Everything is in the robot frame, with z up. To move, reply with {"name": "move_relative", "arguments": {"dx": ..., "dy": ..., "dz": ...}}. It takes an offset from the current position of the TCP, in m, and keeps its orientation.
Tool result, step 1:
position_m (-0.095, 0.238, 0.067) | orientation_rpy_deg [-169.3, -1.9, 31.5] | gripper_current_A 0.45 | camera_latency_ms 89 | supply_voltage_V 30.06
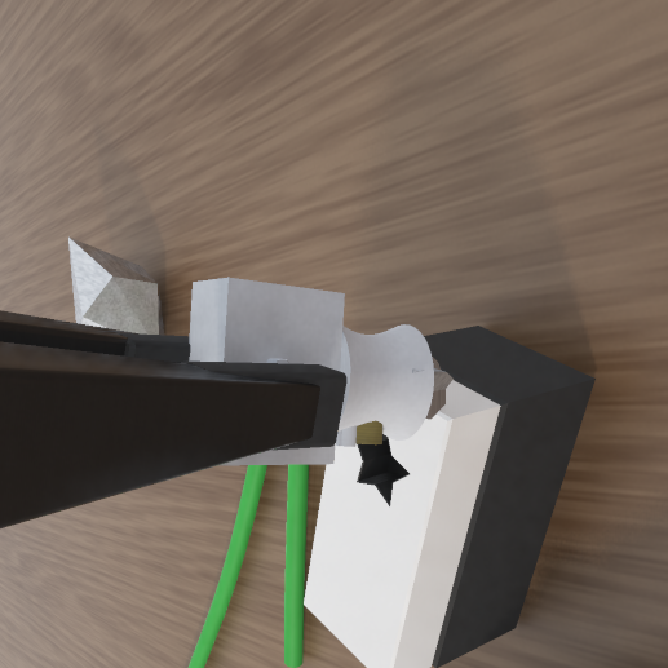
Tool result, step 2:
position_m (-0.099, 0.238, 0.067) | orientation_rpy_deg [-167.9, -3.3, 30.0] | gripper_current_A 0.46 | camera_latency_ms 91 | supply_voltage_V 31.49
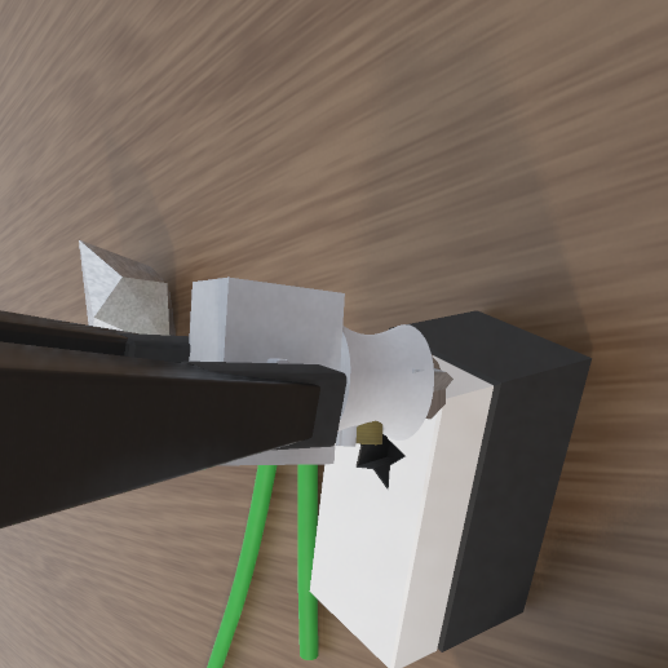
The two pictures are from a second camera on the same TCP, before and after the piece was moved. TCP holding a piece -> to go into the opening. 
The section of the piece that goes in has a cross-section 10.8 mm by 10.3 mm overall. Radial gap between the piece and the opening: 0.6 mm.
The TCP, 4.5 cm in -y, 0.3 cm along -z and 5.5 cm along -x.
{"name": "move_relative", "arguments": {"dx": -0.055, "dy": -0.045, "dz": -0.003}}
